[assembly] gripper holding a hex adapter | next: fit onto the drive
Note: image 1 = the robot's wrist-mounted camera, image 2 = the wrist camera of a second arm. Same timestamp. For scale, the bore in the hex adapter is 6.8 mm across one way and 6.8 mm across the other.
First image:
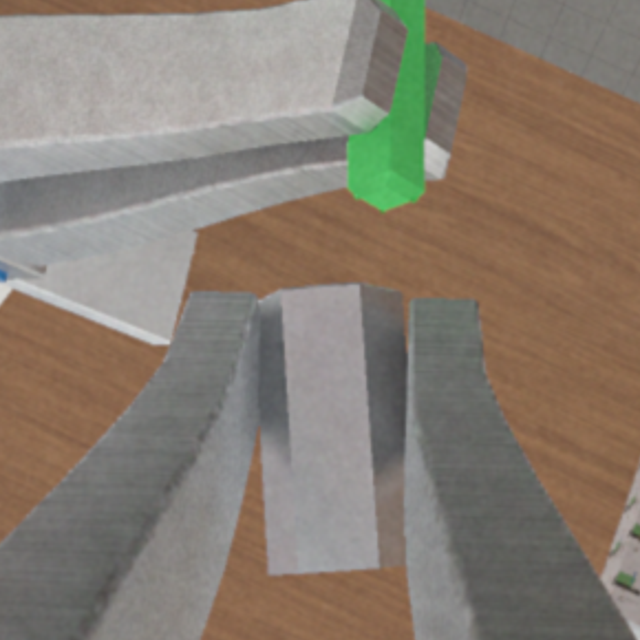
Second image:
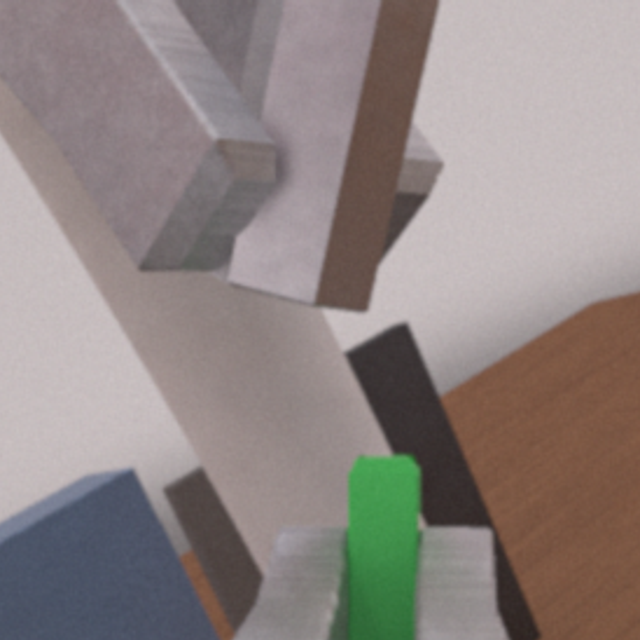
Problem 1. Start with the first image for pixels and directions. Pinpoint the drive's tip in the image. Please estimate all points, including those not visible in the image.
[385, 199]
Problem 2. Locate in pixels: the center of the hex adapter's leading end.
[327, 296]
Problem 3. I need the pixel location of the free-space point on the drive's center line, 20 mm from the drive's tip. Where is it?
[384, 369]
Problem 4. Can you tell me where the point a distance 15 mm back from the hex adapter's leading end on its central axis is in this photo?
[336, 443]
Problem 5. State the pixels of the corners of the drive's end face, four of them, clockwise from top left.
[352, 197], [389, 183], [419, 201], [382, 215]
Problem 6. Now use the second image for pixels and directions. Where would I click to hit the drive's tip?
[384, 457]
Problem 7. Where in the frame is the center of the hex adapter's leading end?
[285, 292]
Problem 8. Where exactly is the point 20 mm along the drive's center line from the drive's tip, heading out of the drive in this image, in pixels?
[384, 232]
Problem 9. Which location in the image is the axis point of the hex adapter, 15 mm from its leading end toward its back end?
[322, 122]
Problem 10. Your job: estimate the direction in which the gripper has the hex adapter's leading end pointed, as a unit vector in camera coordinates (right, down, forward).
[-0.24, 0.94, 0.25]
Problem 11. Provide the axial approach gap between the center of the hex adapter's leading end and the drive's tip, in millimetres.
14.7
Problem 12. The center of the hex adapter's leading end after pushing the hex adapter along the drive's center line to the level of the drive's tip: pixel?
[287, 456]
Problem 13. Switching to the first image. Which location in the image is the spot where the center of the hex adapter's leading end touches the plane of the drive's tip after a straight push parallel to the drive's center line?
[330, 169]
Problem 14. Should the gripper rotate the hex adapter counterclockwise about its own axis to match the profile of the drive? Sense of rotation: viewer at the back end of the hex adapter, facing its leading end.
yes
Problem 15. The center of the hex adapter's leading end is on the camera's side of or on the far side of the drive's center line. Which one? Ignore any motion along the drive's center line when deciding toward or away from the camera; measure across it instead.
camera's side
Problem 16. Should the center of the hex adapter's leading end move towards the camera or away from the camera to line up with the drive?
away
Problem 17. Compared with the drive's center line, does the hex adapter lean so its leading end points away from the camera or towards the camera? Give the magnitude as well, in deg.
14° towards
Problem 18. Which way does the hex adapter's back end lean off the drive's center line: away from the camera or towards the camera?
away
